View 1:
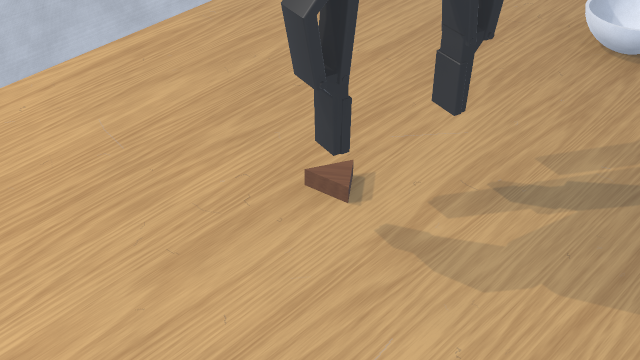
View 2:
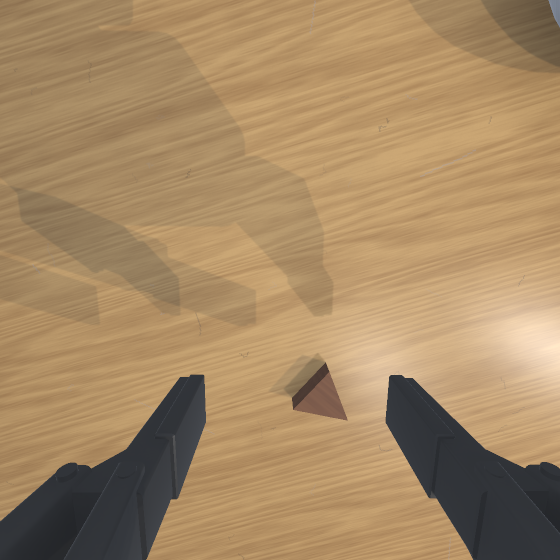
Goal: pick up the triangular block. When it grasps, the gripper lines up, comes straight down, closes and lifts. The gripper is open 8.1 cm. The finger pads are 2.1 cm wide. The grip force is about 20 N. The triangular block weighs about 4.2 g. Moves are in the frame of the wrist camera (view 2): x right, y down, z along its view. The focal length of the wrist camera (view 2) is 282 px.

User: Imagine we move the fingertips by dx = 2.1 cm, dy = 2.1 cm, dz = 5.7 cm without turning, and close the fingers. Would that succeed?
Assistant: Yes.

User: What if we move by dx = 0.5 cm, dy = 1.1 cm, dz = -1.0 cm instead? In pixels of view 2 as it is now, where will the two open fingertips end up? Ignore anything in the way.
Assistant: [210, 436] and [408, 436]

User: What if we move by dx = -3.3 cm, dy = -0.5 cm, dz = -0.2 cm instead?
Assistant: [128, 390] and [313, 390]

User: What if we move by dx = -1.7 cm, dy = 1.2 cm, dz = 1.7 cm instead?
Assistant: [181, 407] and [340, 408]

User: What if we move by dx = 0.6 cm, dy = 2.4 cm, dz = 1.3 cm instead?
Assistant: [223, 436] and [388, 436]

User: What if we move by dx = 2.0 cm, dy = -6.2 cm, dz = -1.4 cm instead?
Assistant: [247, 256] and [450, 258]

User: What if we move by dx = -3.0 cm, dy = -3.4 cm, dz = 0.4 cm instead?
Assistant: [143, 321] and [319, 322]
